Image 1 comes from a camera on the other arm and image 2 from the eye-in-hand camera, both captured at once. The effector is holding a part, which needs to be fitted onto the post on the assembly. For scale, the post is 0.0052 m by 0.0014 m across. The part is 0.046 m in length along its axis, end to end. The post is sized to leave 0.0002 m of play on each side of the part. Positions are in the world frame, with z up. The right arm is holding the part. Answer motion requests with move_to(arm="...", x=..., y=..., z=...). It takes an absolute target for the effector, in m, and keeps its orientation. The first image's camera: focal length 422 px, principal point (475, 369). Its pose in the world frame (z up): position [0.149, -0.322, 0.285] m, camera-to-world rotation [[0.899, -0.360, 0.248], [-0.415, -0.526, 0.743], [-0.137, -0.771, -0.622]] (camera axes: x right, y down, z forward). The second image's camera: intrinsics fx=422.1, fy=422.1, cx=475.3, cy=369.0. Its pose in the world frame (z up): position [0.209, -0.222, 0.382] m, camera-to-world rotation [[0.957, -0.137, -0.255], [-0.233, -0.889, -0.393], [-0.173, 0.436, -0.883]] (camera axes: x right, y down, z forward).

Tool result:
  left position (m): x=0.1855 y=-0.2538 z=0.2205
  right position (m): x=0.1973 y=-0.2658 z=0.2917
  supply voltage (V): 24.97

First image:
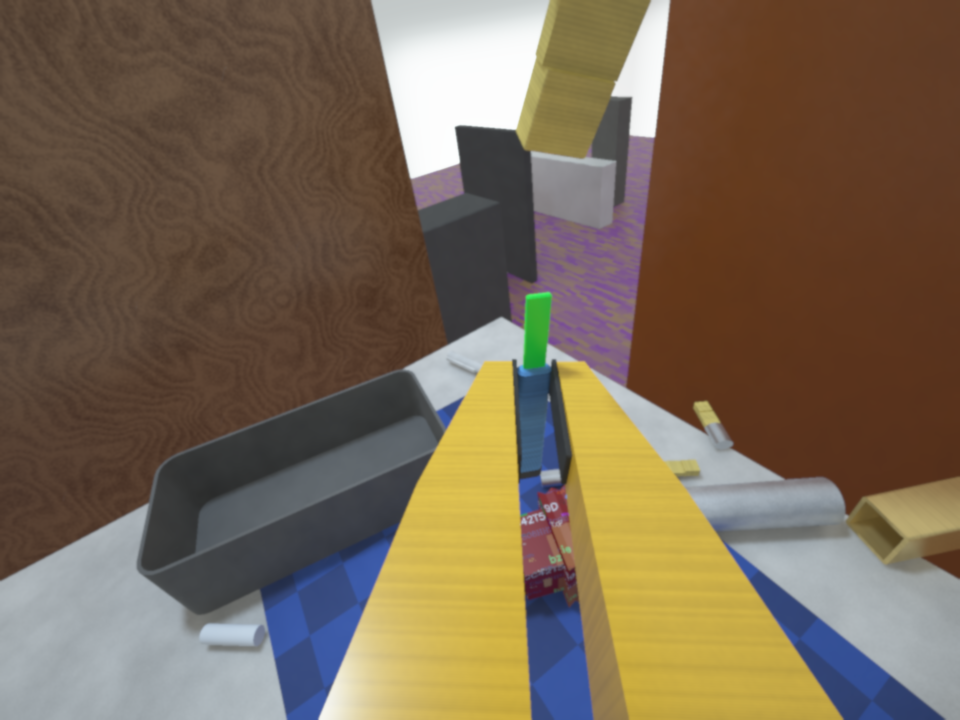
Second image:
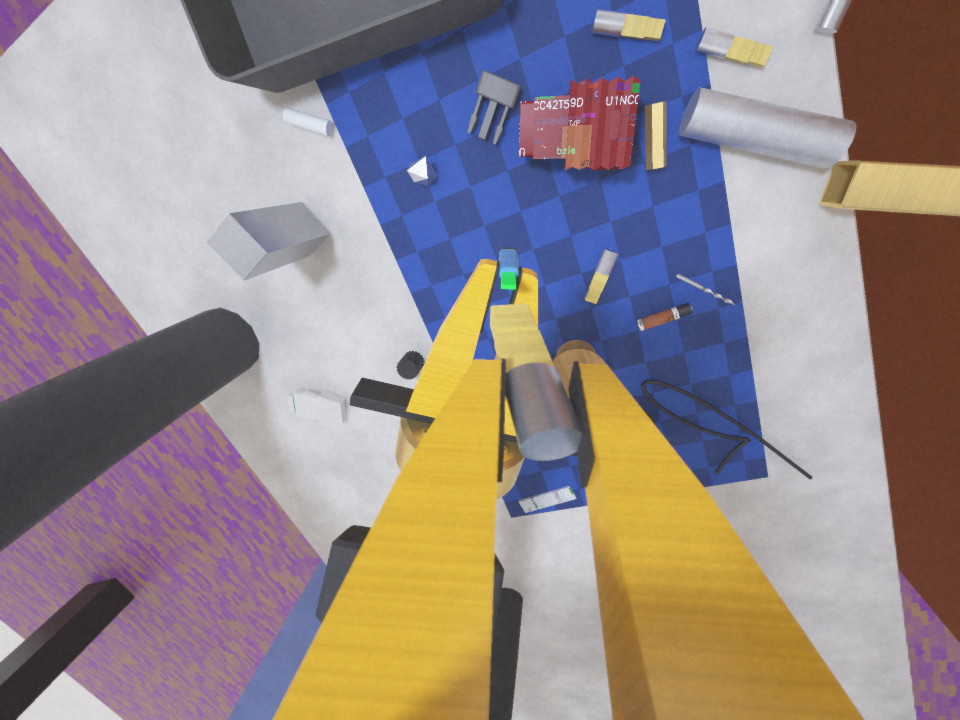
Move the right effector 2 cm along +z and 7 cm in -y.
move_to(arm="right", x=0.1973, y=-0.3358, z=0.3117)

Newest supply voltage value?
24.97 V

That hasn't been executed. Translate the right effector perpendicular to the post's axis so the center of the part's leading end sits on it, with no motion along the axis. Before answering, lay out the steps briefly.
Now at x=0.1973 y=-0.2658 z=0.2917
Move by x=-0.0001 y=-0.0001 z=0.0000
x: 0.1973 - 0.0001 = 0.1972
y: -0.2658 - 0.0001 = -0.2659
z: 0.2917 + 0.0000 = 0.2917
Answer: move_to(arm="right", x=0.1972, y=-0.2659, z=0.2917)
